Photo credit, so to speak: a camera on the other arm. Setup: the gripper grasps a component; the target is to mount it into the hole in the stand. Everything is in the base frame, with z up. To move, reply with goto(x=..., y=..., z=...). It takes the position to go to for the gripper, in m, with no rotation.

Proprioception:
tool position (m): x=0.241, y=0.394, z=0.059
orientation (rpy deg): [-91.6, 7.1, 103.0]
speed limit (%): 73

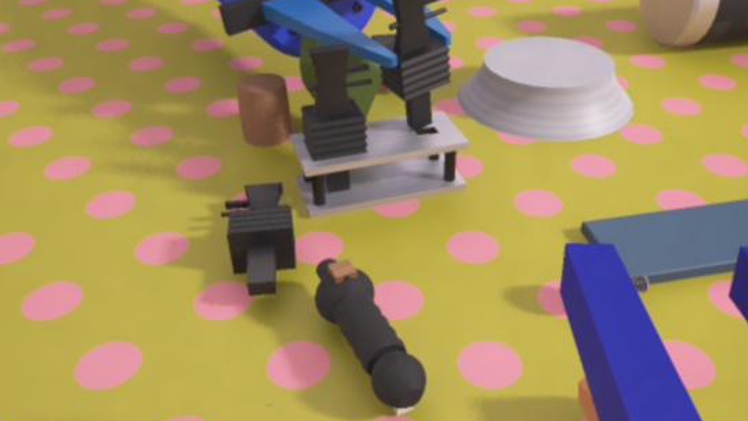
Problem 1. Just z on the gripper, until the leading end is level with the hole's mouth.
goto(x=0.241, y=0.394, z=0.058)

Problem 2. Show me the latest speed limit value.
73%
